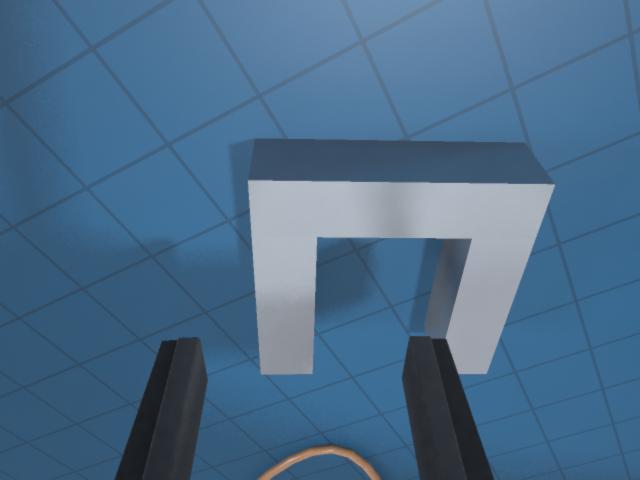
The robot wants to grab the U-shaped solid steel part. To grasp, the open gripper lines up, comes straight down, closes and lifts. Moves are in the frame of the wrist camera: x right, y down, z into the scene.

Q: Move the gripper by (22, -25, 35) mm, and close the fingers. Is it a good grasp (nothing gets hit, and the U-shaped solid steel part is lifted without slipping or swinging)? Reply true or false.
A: false
